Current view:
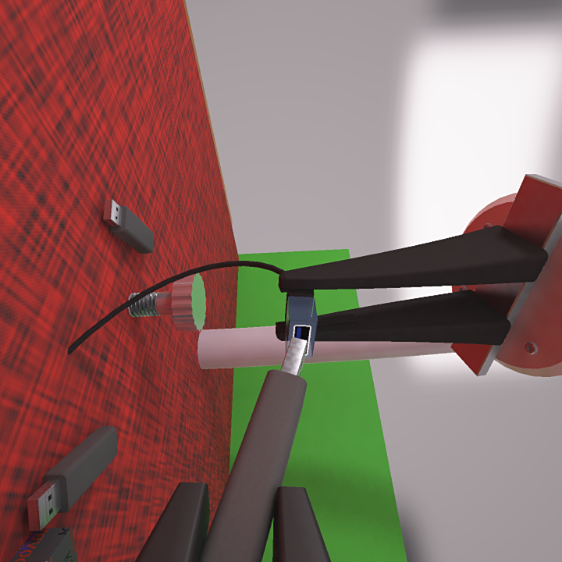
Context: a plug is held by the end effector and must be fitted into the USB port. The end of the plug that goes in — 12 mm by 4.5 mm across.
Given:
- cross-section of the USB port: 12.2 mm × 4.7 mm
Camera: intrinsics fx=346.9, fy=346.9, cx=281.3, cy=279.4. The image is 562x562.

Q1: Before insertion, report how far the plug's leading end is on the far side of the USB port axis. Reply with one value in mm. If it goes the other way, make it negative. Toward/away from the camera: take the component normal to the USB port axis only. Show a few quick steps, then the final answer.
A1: Leading end at (298, 350), USB port at (300, 340)
Gap along the axis ≈ 12.6 mm
Pushed straight in, it lands at (296, 322)
Its miss has a component of 18.8 px nearer to the camera
Scale that way ≈ 2.39 px/mm
Offset = 18.8 / 2.39 = 7.9 mm
Answer: -7.9

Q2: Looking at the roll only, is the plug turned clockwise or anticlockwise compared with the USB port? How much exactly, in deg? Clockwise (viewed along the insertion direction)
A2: 1° clockwise

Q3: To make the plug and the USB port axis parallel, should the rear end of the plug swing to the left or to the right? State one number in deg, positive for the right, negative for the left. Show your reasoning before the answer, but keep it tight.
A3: Leading end at (298, 350)
30 mm back along its center line: (264, 459)
If it were straight, that would be at (303, 451)
The difference has a component of 41.1 px to the left
At about 4.6 px/mm, that's 41.1 / 4.6 = 8.9 mm
Its rear end leans asin(8.9 / 30) = 17° that way, so its leading end points to the right
Answer: 17

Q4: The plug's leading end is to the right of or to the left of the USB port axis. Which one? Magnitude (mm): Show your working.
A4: Leading end at (298, 350), USB port at (300, 340)
Gap along the axis ≈ 12.6 mm
Pushed straight in, it lands at (296, 322)
Its miss has a component of 3.3 px to the left
Scale that way ≈ 3.13 px/mm
Offset = 3.3 / 3.13 = 1.1 mm
Answer: 1.1 mm left

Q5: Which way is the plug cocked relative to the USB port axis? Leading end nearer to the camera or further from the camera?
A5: nearer

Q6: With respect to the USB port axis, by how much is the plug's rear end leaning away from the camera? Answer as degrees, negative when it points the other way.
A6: 11

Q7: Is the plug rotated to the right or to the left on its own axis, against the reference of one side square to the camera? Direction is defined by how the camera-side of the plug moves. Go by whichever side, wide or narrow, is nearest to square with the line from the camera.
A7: left

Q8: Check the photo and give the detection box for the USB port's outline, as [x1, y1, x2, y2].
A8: [292, 325, 310, 354]

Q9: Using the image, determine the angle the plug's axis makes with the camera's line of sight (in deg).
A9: 57

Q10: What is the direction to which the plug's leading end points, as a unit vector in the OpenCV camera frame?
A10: [0.29, -0.67, 0.69]
